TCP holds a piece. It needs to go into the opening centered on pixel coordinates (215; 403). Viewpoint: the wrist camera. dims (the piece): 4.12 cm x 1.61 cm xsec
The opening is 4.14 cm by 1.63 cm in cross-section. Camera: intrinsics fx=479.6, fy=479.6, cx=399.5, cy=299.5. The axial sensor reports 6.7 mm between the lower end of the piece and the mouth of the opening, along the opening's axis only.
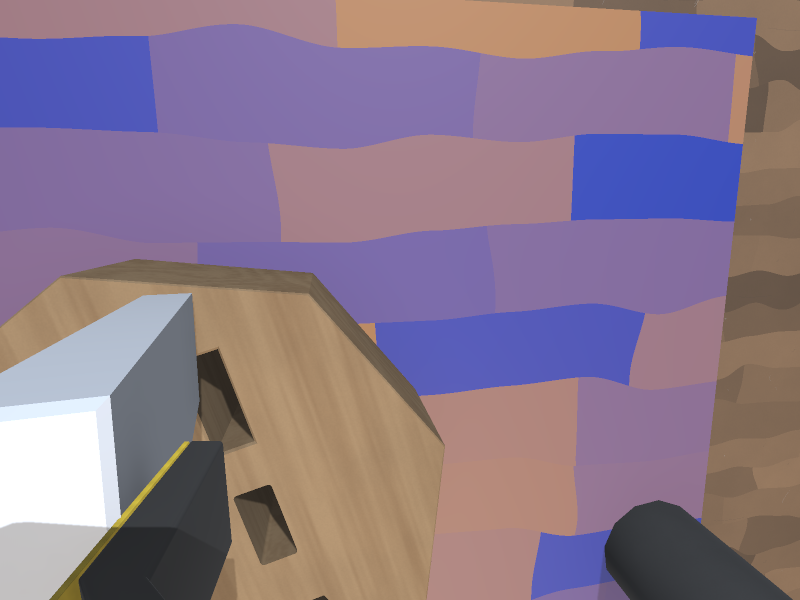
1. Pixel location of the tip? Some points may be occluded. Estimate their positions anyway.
(172, 349)
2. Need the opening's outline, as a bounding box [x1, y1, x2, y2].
[175, 349, 254, 455]
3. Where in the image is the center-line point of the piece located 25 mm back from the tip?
(164, 363)
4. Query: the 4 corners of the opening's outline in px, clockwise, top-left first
(175, 363), (217, 349), (254, 442), (214, 455)
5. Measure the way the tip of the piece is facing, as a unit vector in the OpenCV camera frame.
[-0.34, -0.10, 0.94]
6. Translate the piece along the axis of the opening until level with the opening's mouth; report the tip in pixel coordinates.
(177, 344)
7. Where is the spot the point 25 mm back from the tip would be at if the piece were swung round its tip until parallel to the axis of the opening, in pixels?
(148, 370)
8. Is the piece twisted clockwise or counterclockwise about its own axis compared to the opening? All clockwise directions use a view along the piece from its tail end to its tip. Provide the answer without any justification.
clockwise
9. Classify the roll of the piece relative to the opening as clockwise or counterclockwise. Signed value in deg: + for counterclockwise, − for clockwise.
-16.6
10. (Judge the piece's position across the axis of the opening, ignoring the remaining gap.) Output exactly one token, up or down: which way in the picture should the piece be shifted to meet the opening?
down
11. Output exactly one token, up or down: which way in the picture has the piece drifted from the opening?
up
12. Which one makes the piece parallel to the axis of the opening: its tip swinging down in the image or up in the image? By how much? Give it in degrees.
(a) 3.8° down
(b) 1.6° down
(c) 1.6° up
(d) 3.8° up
d
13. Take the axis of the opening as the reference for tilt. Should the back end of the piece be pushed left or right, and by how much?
Left, 10.9°
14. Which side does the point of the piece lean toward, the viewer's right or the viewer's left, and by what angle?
The viewer's left, 10.9°
